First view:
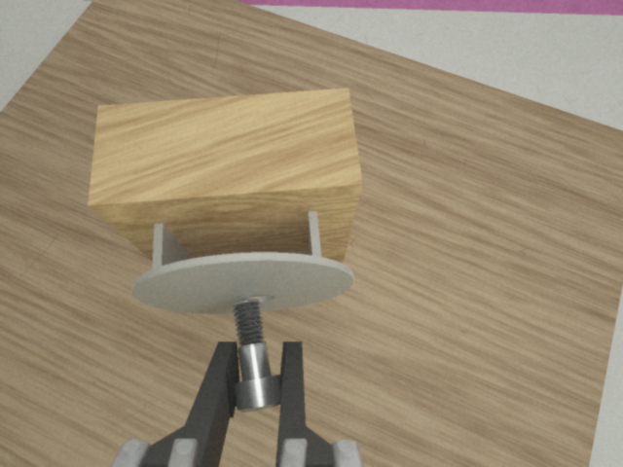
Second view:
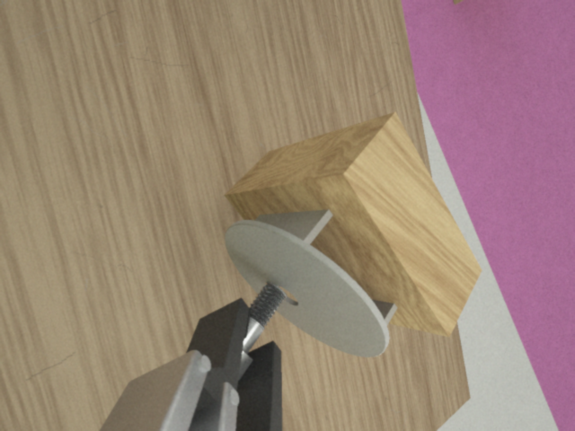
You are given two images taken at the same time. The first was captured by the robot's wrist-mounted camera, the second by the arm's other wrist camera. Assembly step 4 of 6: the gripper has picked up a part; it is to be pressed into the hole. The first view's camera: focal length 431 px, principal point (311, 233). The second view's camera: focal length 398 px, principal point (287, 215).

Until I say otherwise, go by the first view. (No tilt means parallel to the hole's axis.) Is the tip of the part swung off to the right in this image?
No.

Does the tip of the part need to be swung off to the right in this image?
Yes.

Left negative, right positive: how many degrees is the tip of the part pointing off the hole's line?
-6°

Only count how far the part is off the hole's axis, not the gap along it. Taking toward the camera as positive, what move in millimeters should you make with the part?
2 mm

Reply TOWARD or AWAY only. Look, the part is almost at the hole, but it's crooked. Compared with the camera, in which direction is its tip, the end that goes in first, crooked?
TOWARD

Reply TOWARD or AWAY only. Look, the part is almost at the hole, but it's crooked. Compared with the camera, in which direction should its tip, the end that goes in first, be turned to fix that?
AWAY

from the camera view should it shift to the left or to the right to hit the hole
to the right
